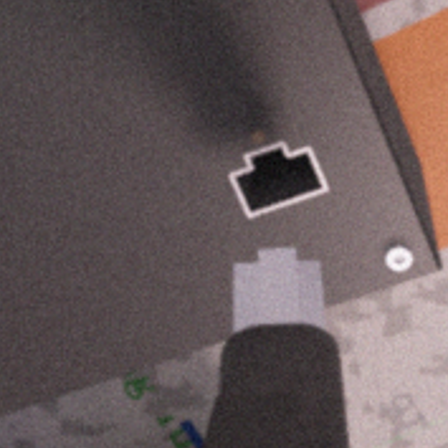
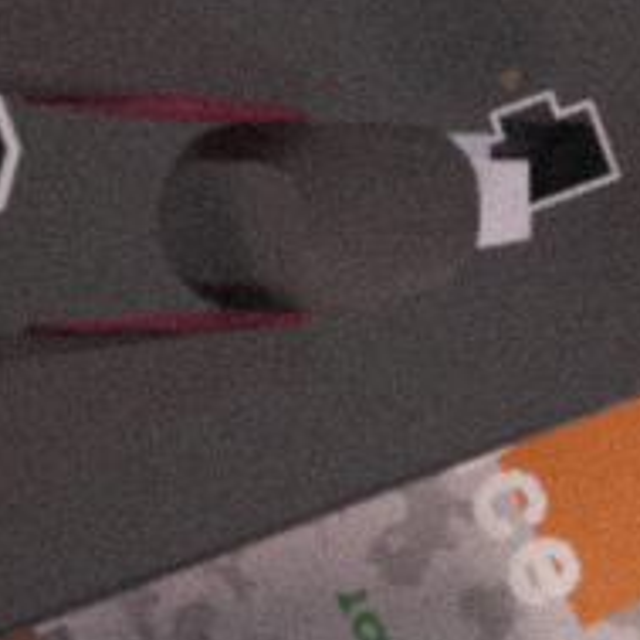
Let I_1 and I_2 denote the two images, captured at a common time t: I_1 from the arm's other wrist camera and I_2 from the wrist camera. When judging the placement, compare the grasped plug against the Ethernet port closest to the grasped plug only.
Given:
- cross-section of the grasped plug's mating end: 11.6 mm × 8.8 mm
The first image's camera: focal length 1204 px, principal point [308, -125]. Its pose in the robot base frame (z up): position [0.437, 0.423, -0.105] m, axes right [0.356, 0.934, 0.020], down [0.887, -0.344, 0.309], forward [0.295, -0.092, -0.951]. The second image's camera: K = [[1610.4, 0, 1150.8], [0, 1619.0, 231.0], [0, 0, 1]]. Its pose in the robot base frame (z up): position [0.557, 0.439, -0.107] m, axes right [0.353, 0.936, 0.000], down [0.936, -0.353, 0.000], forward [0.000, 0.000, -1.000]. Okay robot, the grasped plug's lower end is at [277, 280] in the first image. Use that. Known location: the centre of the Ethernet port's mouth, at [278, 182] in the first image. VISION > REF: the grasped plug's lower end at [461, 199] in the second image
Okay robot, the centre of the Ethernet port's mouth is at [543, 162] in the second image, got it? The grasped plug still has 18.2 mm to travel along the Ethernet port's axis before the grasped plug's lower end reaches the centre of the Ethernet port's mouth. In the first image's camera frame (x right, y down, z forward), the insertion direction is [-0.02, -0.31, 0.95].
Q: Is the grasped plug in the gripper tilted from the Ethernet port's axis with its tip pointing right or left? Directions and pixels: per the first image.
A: Left
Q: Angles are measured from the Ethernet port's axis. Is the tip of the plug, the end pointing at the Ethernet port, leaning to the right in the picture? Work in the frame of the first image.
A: No
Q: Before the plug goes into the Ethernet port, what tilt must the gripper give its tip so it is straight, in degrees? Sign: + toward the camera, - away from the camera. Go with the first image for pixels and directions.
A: -3°
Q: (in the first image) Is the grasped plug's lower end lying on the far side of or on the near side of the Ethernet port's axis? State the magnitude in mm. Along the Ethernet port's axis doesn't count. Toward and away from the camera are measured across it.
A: 4.0 mm to the far side
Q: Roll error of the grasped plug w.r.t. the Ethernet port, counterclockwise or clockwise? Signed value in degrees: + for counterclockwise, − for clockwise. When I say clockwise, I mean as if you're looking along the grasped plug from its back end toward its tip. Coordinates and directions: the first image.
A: -21
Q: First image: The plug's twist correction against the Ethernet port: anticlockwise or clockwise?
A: The twist correction is anticlockwise.
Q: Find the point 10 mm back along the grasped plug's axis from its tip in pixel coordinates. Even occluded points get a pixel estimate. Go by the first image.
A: [279, 332]
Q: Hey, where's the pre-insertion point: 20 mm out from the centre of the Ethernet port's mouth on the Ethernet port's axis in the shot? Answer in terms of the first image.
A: [278, 263]
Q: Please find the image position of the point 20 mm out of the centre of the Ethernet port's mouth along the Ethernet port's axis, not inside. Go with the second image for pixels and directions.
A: [454, 151]
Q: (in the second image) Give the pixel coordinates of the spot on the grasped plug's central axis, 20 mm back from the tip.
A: [353, 210]
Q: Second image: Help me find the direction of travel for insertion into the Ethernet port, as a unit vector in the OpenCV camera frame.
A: [0.00, 0.00, 1.00]
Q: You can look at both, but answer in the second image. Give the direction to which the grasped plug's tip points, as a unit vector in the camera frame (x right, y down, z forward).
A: [-0.03, -0.06, 1.00]
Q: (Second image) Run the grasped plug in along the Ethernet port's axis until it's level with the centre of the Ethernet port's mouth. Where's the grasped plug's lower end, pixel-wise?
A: [541, 203]
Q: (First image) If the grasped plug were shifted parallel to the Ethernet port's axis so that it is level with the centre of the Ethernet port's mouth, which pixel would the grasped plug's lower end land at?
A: [278, 205]
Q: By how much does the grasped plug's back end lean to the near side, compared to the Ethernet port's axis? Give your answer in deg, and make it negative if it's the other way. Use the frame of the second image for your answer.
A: +2
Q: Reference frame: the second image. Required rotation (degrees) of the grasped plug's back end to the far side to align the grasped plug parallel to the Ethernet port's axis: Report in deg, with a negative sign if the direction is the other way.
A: +2
